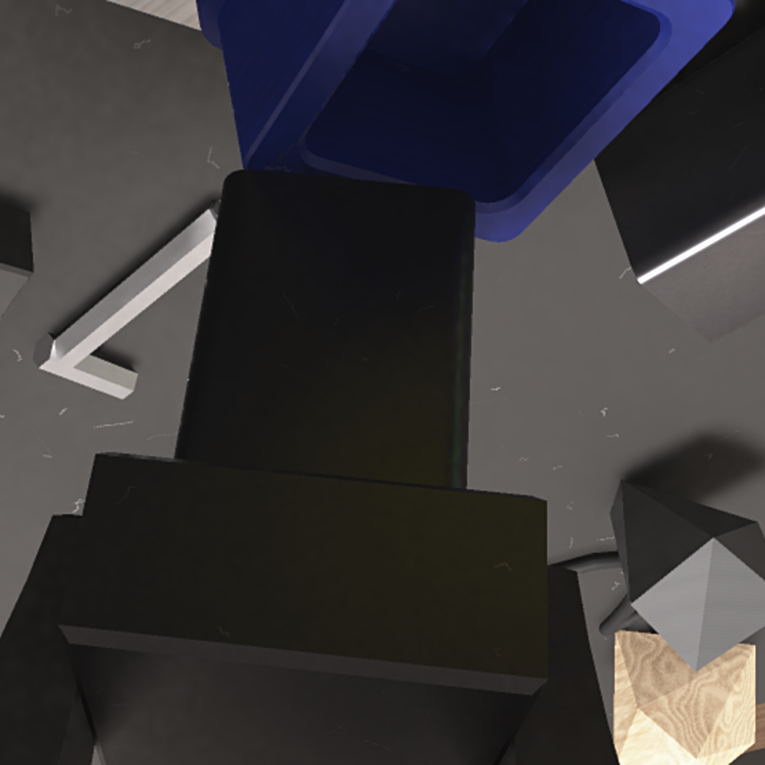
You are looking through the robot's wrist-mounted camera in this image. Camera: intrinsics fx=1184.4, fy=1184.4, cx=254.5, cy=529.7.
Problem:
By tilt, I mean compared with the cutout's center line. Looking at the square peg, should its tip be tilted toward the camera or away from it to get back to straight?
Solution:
toward
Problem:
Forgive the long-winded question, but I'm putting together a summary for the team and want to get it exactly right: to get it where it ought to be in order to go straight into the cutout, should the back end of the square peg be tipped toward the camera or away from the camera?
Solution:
Away
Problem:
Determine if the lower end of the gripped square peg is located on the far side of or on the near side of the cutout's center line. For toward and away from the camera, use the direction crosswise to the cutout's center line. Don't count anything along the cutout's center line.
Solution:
far side
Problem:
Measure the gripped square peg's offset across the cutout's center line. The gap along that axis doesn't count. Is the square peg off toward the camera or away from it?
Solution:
away
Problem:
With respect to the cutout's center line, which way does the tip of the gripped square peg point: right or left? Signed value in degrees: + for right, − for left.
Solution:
13
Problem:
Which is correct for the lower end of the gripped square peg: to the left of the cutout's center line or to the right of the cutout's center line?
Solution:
left
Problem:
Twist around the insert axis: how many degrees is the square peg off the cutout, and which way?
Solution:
27°, counterclockwise
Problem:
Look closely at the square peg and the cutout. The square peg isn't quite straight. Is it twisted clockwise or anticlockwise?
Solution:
anticlockwise
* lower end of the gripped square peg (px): [341, 268]
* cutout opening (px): [479, 94]
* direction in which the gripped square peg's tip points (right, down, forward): [0.12, -0.86, 0.50]
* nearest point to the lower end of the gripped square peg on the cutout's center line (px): [488, 125]
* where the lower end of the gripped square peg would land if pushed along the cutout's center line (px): [334, 239]
